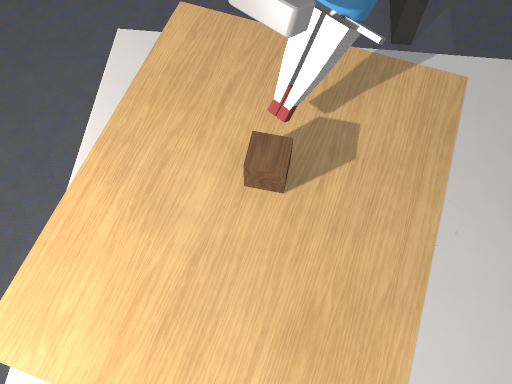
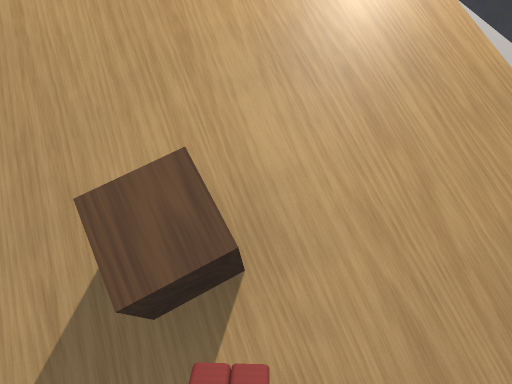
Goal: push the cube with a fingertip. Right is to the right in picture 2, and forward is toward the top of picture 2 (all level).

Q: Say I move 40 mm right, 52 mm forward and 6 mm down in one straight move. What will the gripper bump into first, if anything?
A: Nothing

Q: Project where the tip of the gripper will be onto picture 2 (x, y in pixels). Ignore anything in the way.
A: [347, 217]

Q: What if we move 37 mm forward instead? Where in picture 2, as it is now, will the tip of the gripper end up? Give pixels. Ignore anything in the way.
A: [234, 255]

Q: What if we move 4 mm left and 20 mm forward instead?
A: [220, 307]

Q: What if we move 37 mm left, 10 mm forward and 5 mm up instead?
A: [107, 341]

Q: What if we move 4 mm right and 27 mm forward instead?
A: [244, 284]

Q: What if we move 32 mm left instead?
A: [123, 377]

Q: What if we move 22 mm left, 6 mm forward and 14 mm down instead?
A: [170, 353]
